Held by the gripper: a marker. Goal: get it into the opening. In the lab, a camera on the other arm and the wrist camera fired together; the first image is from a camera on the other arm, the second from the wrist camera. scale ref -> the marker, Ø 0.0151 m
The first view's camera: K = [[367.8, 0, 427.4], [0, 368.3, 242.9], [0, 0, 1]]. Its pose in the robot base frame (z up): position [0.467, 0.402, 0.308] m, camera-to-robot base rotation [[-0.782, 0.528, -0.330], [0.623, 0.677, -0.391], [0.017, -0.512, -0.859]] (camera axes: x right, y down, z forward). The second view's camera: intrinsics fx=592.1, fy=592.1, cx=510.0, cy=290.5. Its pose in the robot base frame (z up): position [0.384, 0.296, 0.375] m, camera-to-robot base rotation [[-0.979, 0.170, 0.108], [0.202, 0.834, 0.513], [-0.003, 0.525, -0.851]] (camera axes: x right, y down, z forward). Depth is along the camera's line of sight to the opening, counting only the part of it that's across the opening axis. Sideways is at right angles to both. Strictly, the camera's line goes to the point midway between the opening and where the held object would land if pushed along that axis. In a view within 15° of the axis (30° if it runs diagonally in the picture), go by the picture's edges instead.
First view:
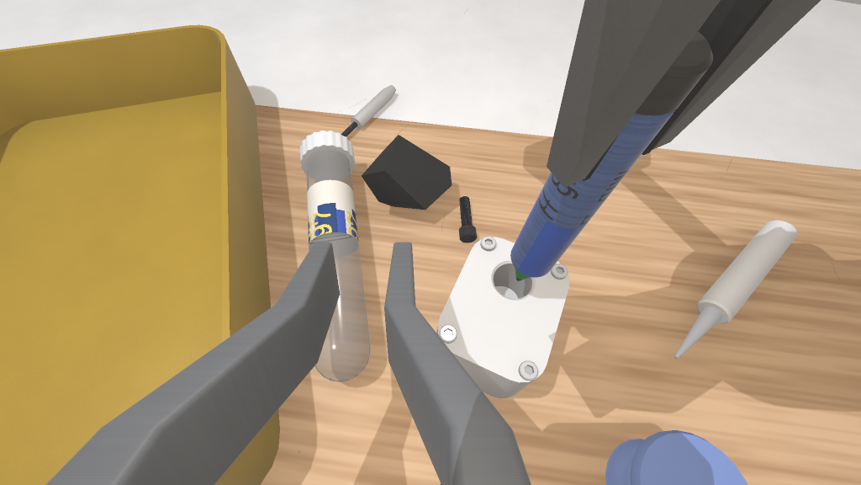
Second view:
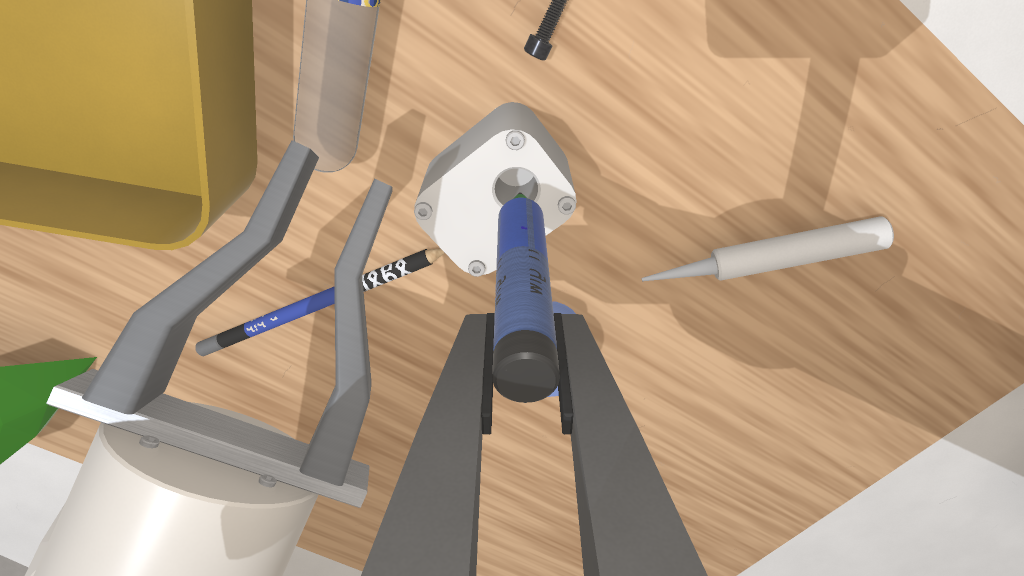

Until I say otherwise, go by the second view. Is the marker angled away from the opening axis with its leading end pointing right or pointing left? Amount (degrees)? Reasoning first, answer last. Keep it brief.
Leading end at (520, 194)
50 mm back along its center line: (522, 266)
If it were straight, that would be at (522, 261)
The difference has a component of 0.3 px right
At about 3.46 px/mm, that's 0.3 / 3.46 = 0.1 mm
Its back end leans asin(0.1 / 50) = 0° that way
Answer: 0 degrees
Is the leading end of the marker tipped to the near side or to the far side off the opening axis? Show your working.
Leading end at (520, 194)
50 mm back along its center line: (522, 266)
If it were straight, that would be at (522, 261)
The difference has a component of 5.9 px to the far side
At about 3.03 px/mm, that's 5.9 / 3.03 = 1.9 mm
Its back end leans asin(1.9 / 50) = 2° that way, so its leading end points to the near side
Answer: Near side
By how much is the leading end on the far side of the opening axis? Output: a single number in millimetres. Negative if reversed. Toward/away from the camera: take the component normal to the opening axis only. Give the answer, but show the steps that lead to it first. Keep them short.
The second view: leading end at (520, 194), opening at (516, 190)
The first view: leading end at (518, 279), opening at (513, 279)
Let g be the gap along the axis, d the offset away from the second view's camera, and s the offset to the right in the second view
s ≈ 1.3 mm
In the second view it looks 1.4 mm out along the axis: 0.37 g + 0.93 d - 0.01 s = 1.4
In the first view it looks 1.0 mm out along the axis: 0.48 g - 0.46 d + 0.75 s = 1.0
Solving: g = 1.1 mm, d = 1.1 mm
Answer: 1.1
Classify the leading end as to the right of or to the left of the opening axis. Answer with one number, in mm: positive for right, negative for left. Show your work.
Leading end at (520, 194), opening at (516, 190)
Gap along the axis ≈ 1.1 mm
Pushed straight in, it lands at (520, 192)
Its miss has a component of 3.6 px right
Scale that way ≈ 2.77 px/mm
Offset = 3.6 / 2.77 = 1.3 mm
Answer: 1.3
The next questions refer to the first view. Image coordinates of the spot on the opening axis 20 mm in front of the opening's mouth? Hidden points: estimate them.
(525, 255)
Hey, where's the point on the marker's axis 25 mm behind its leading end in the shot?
(536, 249)
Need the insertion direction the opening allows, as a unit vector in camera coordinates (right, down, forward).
[-0.02, 0.51, 0.86]
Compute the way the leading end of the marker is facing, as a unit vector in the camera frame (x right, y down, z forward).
[-0.04, 0.48, 0.88]
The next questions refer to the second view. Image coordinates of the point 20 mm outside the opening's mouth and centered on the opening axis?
(516, 213)
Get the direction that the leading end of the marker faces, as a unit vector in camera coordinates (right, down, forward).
[0.00, -0.56, 0.83]
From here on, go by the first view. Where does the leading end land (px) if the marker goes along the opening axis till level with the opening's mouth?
(517, 280)
